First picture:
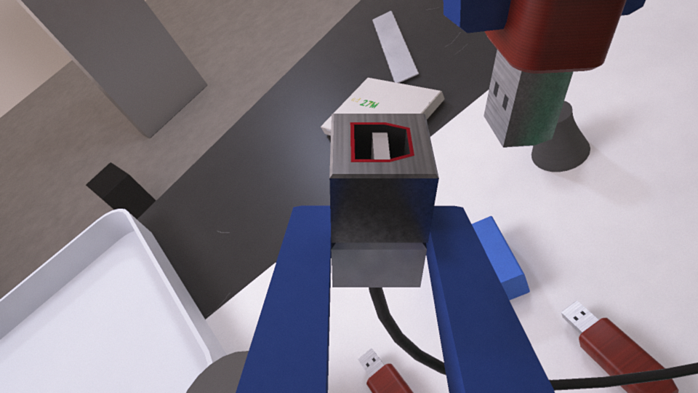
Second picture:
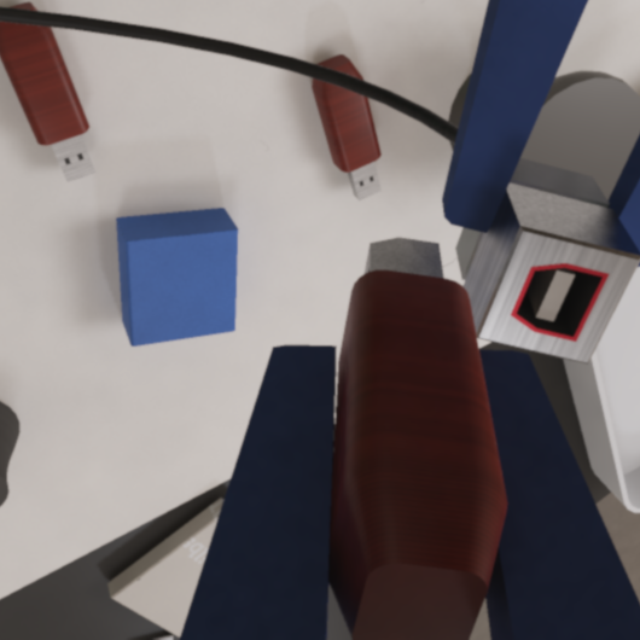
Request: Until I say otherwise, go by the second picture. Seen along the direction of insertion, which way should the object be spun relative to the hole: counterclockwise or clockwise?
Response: It should be spun clockwise.
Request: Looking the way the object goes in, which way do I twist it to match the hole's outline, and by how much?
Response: Clockwise, 6°
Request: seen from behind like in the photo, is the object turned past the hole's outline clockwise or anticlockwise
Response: anticlockwise
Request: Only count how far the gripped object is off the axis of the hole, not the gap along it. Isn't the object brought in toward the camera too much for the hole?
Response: Yes
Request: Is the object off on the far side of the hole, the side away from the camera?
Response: No
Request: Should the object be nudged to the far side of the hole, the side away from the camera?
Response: Yes
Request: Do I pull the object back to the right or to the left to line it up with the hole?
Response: right
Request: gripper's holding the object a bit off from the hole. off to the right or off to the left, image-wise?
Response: to the left
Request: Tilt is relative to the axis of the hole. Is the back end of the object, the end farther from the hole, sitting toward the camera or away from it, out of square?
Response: Away from it
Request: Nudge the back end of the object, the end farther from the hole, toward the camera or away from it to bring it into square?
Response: Toward the camera
